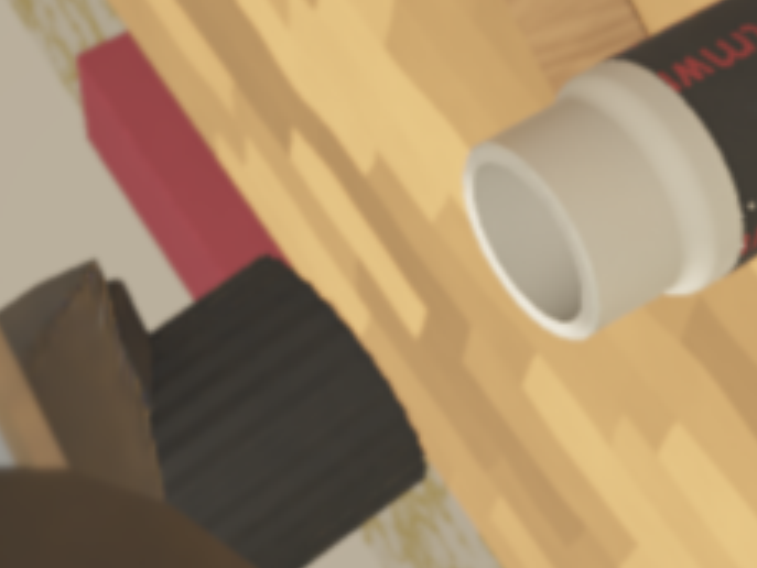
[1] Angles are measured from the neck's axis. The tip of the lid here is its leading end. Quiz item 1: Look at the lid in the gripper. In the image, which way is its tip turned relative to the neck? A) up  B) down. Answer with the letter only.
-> A
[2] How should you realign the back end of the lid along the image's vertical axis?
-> Tilt it up
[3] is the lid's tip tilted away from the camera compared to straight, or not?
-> no
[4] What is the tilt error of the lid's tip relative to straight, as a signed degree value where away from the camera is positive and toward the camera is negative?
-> -2°
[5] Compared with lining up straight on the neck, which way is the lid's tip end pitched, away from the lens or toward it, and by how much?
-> Toward the lens, 2°
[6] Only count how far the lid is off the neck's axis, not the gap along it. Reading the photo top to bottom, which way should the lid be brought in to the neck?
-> Toward the top
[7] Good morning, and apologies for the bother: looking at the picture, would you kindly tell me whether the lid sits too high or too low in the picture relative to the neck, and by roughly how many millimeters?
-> Too low, by 2 mm
